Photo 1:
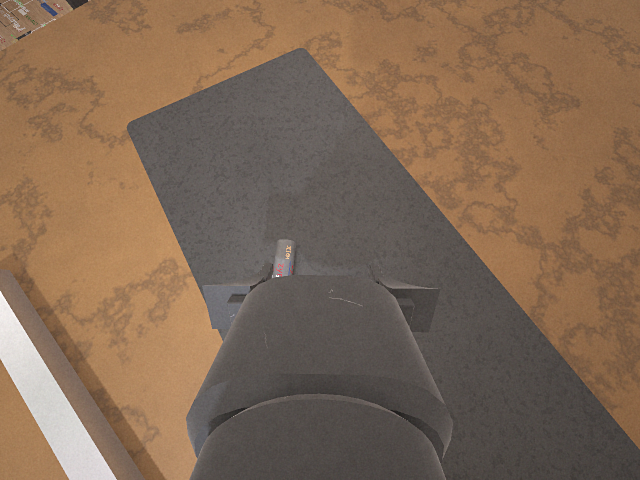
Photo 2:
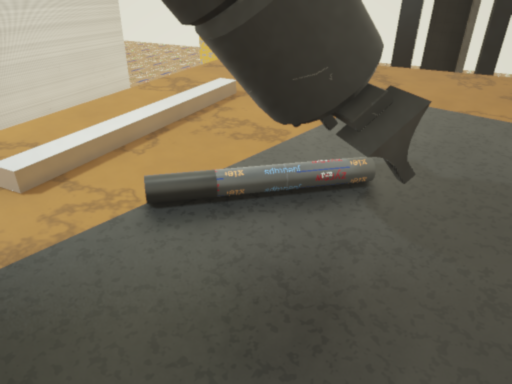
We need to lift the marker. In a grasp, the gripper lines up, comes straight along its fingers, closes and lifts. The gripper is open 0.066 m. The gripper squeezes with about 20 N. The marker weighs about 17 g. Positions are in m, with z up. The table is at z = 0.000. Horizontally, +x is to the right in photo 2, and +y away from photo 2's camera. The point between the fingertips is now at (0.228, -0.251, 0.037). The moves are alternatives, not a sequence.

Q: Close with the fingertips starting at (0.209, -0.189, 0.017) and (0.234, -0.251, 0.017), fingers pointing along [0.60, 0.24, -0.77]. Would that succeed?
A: No

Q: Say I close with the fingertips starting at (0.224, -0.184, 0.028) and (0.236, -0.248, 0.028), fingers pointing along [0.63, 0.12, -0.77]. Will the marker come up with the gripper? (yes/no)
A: no

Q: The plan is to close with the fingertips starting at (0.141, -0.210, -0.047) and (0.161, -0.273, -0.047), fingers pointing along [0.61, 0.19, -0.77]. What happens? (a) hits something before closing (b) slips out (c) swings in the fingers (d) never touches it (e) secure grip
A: a

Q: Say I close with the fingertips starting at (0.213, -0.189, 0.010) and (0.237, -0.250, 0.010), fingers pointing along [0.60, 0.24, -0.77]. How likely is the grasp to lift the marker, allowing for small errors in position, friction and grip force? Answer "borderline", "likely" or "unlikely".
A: likely

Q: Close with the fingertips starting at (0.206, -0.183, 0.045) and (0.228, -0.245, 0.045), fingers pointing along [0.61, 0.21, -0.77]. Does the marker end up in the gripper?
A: No

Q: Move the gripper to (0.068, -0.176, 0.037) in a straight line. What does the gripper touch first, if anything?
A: Nothing

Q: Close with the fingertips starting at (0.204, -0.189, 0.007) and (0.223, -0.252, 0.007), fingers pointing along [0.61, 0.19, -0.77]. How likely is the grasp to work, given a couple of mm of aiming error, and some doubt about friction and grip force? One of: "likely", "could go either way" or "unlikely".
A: likely

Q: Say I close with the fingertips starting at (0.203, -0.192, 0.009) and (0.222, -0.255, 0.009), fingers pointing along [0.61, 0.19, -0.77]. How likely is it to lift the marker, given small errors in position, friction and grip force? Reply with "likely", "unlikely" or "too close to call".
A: likely

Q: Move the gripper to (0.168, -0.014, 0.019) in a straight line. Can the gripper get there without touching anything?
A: Yes.
